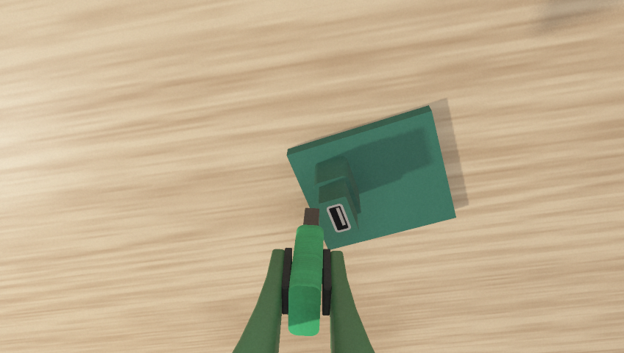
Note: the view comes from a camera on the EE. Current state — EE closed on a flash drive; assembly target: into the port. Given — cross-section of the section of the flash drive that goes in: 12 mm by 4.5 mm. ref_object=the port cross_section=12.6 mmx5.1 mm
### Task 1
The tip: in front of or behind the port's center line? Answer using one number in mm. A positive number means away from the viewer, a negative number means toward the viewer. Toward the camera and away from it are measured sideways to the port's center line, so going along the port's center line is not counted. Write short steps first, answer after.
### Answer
Tip at (311, 223), port at (338, 218)
Gap along the axis ≈ 40.0 mm
Pushed straight in, it lands at (314, 161)
Its miss has a component of 57.3 px toward the viewer
Scale that way ≈ 2.03 px/mm
Offset = 57.3 / 2.03 = 28.2 mm
Answer: -28.2
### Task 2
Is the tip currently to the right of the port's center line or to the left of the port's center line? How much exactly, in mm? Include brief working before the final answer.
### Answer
Tip at (311, 223), port at (338, 218)
Gap along the axis ≈ 40.0 mm
Pushed straight in, it lands at (314, 161)
Its miss has a component of 24.1 px to the left
Scale that way ≈ 2.43 px/mm
Offset = 24.1 / 2.43 = 9.9 mm
Answer: 9.9 mm left
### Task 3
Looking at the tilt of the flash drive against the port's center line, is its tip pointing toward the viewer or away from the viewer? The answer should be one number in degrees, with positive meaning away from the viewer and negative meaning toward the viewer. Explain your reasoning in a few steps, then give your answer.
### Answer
Tip at (311, 223)
30 mm back along its center line: (305, 291)
If it were straight, that would be at (308, 296)
The difference has a component of 4.5 px toward the viewer
At about 2.78 px/mm, that's 4.5 / 2.78 = 1.6 mm
Its tail end leans asin(1.6 / 30) = 3° that way, so its tip points away from the viewer
Answer: 3
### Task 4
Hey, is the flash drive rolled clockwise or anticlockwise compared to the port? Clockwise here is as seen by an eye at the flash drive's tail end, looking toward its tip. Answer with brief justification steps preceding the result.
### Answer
Across its tip, its midline runs from (304, 223) to (318, 224)
Matched to the port, that would run from (305, 225) to (318, 221)
So it's rolled about 21° clockwise
Answer: Clockwise
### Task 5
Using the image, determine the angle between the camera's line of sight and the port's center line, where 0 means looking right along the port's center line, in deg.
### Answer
37
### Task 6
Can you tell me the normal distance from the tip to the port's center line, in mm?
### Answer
30.0
